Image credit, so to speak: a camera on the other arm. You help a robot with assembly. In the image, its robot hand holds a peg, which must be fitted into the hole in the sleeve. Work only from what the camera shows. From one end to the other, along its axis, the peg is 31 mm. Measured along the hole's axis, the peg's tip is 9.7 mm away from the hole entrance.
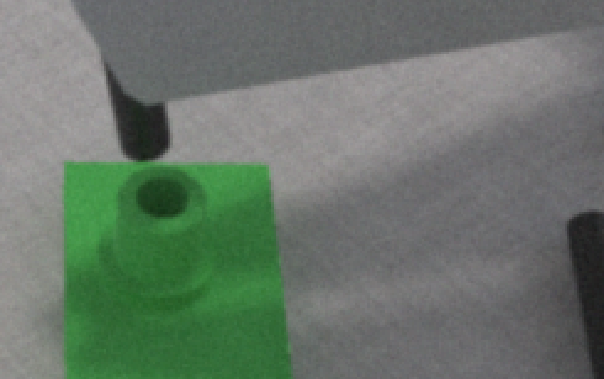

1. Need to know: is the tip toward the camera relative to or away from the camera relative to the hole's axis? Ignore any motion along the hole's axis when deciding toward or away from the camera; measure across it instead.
toward
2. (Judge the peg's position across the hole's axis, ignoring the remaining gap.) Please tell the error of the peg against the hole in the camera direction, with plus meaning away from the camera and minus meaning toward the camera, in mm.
-1 mm
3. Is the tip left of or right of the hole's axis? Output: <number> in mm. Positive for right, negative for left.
-3
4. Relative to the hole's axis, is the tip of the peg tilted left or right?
right
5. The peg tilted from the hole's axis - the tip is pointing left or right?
right
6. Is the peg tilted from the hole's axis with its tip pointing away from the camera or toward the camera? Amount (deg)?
away, 4°
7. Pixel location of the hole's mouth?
[162, 197]
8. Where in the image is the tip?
[145, 143]
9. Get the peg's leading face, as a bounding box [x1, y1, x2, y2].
[120, 123, 171, 163]
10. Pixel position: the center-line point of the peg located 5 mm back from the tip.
[140, 114]
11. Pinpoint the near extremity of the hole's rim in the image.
[160, 218]
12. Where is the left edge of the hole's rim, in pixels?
[136, 194]
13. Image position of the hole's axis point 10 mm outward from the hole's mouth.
[169, 139]
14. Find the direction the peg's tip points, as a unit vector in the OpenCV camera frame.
[0.15, 0.54, 0.83]
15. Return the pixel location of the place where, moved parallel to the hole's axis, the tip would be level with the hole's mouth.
[140, 200]
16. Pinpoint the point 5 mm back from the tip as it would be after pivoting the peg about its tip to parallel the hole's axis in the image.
[149, 112]
